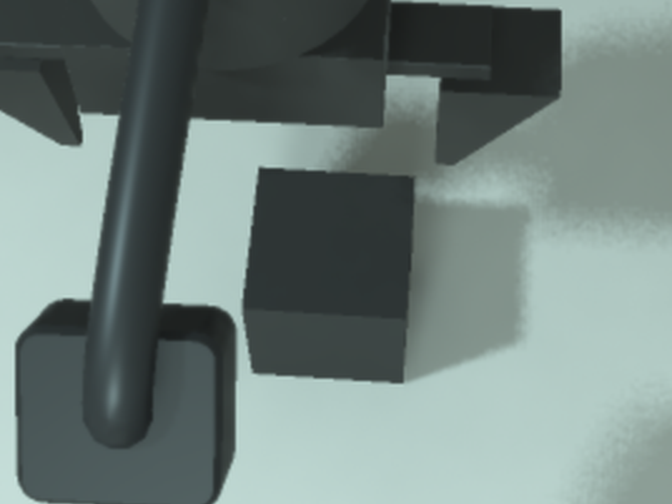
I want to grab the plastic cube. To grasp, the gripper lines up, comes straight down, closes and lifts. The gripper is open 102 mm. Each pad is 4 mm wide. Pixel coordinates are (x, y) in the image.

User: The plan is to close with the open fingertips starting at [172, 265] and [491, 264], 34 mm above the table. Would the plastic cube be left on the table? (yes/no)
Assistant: no
